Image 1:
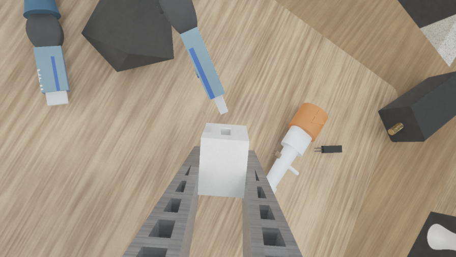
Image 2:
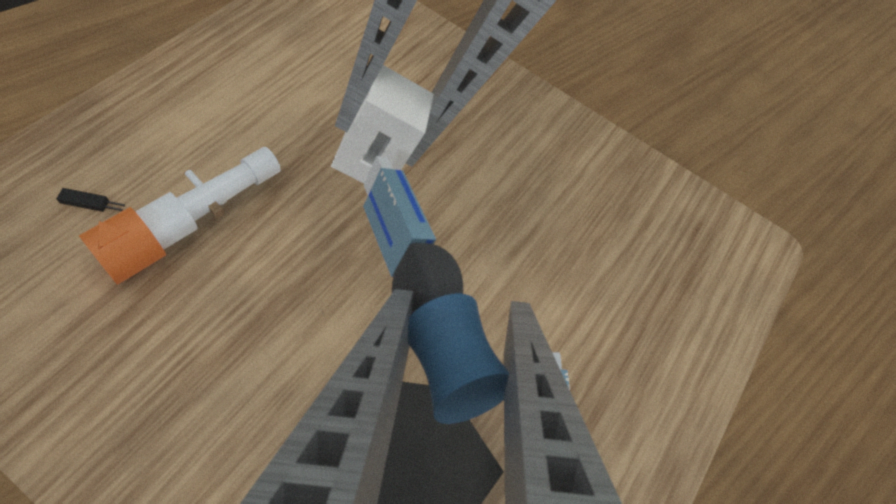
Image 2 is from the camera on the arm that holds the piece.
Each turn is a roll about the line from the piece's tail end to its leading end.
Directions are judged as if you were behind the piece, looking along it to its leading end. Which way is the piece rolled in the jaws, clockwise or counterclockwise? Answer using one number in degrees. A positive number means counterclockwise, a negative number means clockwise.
-25
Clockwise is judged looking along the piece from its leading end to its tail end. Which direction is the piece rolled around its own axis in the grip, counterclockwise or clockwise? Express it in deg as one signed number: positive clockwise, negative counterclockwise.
-25
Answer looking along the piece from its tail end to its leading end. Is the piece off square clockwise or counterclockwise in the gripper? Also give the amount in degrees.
clockwise, 25 degrees
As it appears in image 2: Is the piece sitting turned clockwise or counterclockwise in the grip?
clockwise
